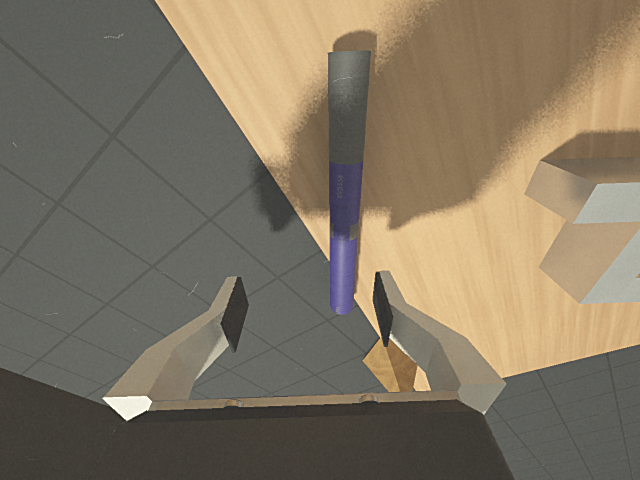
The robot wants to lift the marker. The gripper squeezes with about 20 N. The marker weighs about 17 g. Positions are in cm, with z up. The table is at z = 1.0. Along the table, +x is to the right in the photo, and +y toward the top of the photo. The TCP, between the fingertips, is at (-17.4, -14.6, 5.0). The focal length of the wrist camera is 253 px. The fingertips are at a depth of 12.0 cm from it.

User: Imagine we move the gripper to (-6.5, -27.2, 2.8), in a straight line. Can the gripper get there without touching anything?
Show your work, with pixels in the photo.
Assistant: Path of the gripper's tip: (309, 288) to (443, 376)
Height above the table: 4.0 cm to 1.8 cm
After 13.9 cm, a finger hits the pyramid at (388, 375).
Answer: No

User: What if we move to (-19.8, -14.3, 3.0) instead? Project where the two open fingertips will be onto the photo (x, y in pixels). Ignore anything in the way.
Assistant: (207, 259) and (321, 255)

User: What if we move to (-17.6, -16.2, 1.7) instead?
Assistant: (257, 270) and (355, 266)

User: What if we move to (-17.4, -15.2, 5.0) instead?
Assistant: (247, 299) and (372, 294)

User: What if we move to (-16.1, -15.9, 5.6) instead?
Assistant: (273, 318) and (399, 313)

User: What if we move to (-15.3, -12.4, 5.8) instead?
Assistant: (284, 267) and (436, 260)

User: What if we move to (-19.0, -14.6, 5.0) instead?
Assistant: (210, 291) and (338, 286)

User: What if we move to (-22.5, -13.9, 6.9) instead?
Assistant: (101, 316) and (255, 310)
